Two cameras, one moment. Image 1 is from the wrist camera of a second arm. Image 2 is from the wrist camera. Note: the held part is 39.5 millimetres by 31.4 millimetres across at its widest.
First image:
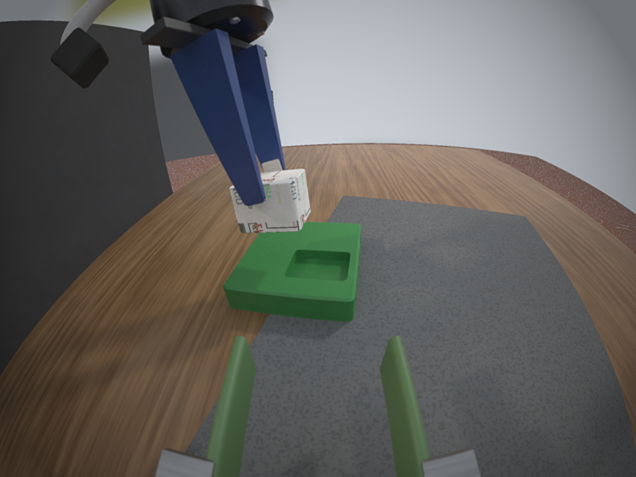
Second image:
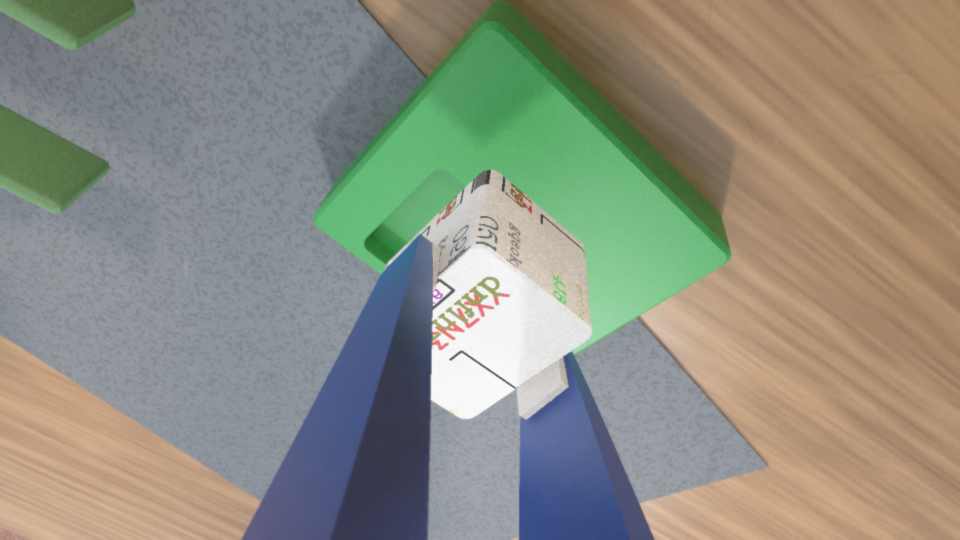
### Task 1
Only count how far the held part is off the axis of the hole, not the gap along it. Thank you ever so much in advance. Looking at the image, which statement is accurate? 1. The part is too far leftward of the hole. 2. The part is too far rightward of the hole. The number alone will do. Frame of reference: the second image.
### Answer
2
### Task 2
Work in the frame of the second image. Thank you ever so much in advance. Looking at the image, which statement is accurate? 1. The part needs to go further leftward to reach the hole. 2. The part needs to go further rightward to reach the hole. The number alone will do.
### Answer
1
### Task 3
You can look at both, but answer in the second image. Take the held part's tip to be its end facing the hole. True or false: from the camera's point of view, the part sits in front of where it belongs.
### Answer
True
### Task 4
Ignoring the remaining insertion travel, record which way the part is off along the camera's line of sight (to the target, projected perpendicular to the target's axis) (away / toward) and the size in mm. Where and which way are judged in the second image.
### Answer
Toward, 23 mm
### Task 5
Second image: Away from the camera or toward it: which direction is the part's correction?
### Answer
Away from the camera.
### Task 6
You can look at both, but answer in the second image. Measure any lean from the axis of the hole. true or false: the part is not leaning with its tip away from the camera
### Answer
false
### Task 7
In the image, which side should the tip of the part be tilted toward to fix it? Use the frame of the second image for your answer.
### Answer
Right
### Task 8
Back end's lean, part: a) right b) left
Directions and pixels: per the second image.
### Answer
a
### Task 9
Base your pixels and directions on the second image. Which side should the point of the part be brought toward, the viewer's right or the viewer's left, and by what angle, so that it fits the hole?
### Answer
The viewer's right, 4°
